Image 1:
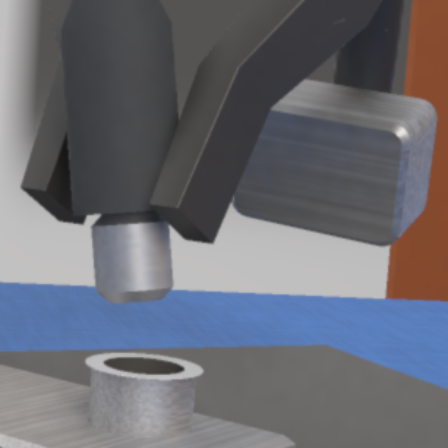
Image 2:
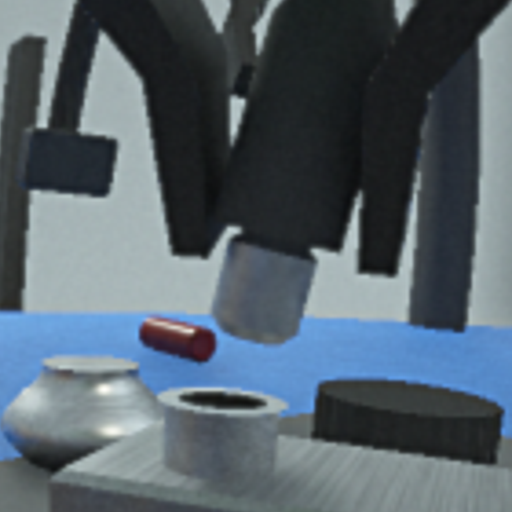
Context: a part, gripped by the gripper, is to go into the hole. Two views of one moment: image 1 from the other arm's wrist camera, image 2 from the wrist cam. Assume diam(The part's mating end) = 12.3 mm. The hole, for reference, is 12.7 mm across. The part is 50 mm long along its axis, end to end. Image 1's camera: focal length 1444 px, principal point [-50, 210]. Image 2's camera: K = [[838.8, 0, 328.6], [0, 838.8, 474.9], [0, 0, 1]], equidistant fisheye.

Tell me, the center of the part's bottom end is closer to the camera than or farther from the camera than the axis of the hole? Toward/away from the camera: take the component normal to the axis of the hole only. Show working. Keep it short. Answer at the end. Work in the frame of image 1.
Image 1: tip at [135, 300], hole at [144, 365]
Image 2: tip at [250, 336], hole at [222, 400]
Let g be the gap along the axis, d the offset away from image 1's camera, and s the offset to the right in image 1
s ≈ -2.0 mm
In image 1 it looks 10.1 mm out along the axis: 0.98 g + 0.21 d = 10.1
In image 2 it looks 8.9 mm out along the axis: 0.98 g - 0.18 d - 0.06 s = 8.9
Solving: g = 9.6 mm, d = 3.4 mm
Final answer: farther

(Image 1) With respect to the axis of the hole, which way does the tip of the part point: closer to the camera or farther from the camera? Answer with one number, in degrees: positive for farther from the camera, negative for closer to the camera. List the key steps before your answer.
If it were straight, the part would be seen about 80° from end-on
It's seen about 86° from end-on
Its upper end leans 86 - 80 = 6° farther from the camera, so its tip points closer to the camera
Final answer: -6
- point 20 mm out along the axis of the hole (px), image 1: [153, 239]
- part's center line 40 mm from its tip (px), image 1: [117, 48]
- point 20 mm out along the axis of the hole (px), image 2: [234, 257]
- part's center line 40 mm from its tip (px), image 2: [330, 50]
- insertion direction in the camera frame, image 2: [-0.10, 0.96, 0.27]
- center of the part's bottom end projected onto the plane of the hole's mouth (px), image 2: [244, 406]
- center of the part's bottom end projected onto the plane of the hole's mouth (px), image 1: [131, 360]

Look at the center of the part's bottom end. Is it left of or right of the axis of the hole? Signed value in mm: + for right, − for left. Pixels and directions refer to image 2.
3.0

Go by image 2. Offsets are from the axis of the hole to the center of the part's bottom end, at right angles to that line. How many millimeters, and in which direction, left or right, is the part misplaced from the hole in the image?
3.0 mm, right
